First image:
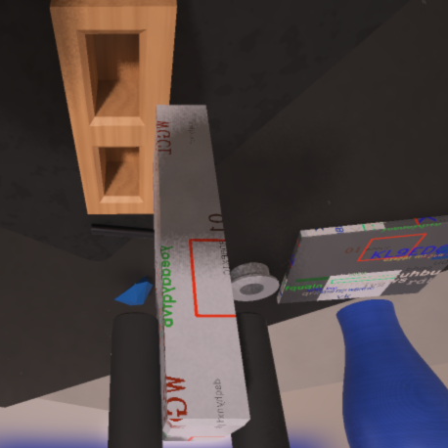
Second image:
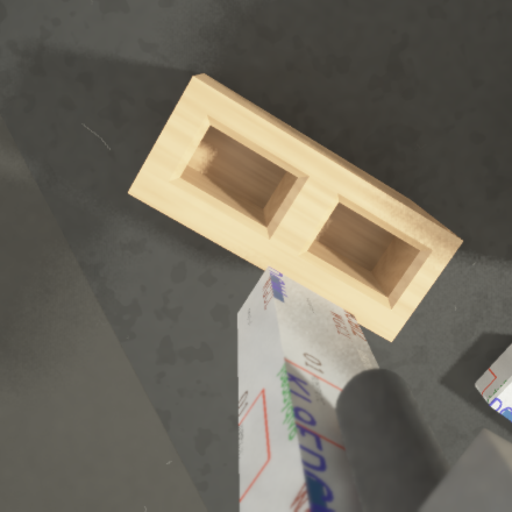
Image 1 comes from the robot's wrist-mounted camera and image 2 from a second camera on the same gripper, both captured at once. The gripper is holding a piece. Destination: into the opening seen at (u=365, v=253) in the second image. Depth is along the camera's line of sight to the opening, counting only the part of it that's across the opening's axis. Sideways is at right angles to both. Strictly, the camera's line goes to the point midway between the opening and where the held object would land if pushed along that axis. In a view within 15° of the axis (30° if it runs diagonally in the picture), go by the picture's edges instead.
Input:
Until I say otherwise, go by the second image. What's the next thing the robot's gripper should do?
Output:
Shift the piece 22.4 mm right and 2.7 mm closer to the camera. Then push it straight in.
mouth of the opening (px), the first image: (114, 83)
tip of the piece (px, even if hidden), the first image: (176, 139)
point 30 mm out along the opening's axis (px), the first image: (111, 149)
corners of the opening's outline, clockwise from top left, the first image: (84, 37), (139, 37), (139, 120), (94, 120)
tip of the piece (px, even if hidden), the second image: (295, 312)
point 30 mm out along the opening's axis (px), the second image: (392, 293)
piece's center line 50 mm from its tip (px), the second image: (323, 426)
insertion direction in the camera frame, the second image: [-0.03, -0.26, 0.96]
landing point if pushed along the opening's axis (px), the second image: (291, 294)
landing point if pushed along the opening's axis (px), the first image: (174, 114)
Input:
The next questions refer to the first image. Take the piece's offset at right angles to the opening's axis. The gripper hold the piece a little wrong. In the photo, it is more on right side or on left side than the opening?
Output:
Right side
